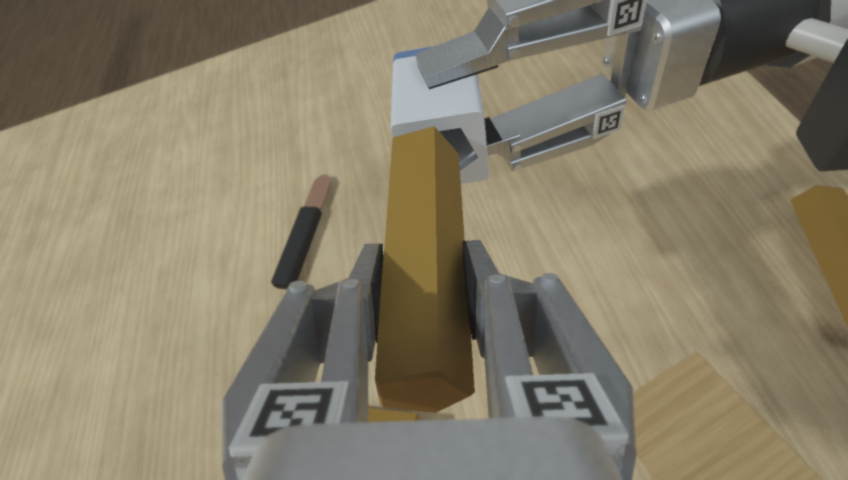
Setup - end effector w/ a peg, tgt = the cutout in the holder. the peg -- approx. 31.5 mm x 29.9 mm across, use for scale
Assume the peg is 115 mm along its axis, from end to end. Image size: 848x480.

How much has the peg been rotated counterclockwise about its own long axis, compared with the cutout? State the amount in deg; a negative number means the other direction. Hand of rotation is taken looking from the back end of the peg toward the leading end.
8
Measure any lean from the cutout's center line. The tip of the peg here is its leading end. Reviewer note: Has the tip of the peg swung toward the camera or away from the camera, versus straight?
The tip has swung 3° away from the camera.
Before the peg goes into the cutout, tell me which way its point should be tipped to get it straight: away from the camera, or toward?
Toward
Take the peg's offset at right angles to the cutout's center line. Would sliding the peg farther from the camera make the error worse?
No
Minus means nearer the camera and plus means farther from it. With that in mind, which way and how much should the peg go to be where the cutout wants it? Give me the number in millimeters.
+3.9 mm
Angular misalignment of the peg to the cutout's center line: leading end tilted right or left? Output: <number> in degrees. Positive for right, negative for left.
1
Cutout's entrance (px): (442, 154)
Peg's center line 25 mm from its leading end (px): (422, 190)
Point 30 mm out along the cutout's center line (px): (445, 201)
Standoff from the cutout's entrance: 2.7 mm
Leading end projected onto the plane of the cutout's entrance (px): (422, 148)
